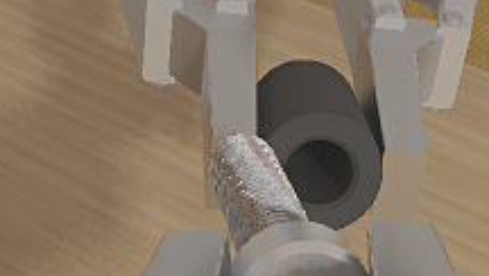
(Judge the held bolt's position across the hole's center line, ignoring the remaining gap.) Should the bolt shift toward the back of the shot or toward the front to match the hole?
Toward the back

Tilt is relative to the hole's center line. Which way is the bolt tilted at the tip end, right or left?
Left

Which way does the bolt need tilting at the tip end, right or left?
Right

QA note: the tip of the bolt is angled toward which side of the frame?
Left

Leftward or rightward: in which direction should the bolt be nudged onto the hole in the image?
Rightward
